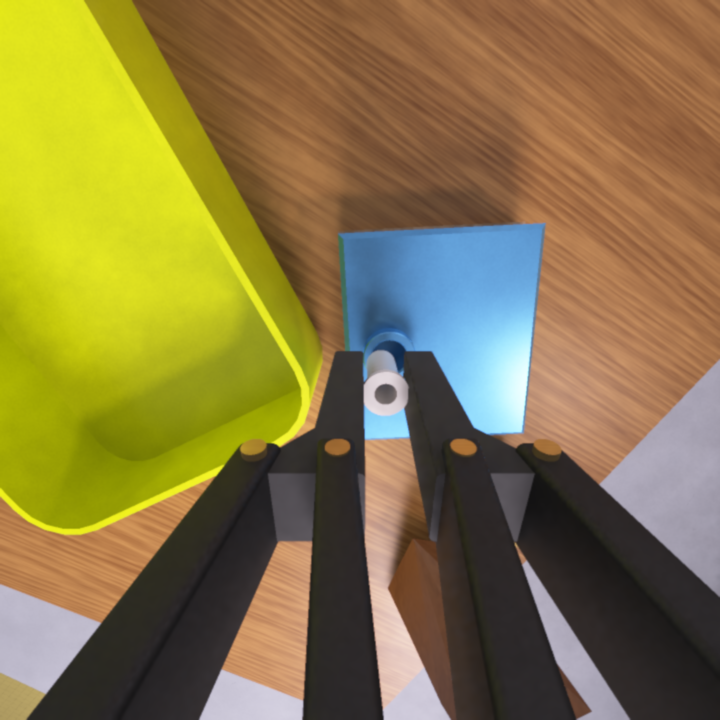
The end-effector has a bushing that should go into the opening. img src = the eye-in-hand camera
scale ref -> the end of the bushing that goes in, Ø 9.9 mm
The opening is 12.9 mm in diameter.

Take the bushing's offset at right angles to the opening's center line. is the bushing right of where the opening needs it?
no
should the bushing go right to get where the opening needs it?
yes
